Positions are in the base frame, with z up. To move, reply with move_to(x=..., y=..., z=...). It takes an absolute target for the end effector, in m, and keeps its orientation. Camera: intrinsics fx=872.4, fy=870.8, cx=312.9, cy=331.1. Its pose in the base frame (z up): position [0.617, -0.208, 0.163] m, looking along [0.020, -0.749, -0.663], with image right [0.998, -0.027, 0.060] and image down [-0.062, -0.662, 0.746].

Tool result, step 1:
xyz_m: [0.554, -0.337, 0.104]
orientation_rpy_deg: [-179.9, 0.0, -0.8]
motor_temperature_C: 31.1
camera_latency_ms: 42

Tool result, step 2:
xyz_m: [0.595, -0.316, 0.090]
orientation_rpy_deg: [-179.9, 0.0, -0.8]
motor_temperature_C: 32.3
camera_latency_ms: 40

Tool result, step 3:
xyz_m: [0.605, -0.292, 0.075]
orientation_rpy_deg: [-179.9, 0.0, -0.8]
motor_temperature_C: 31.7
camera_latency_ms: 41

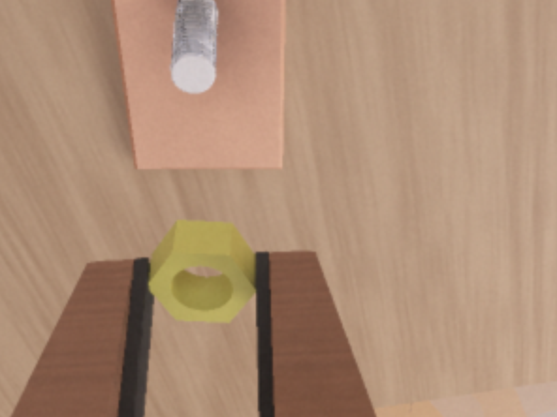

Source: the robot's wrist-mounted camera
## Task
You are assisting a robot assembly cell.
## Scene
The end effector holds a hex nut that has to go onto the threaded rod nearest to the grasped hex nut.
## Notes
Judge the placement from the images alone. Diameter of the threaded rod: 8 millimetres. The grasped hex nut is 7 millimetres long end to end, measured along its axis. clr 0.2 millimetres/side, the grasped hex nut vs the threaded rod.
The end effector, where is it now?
[0.605, -0.292, 0.075]
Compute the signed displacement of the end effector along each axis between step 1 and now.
[0.051, 0.045, -0.029]
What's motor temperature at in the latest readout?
31.7 C
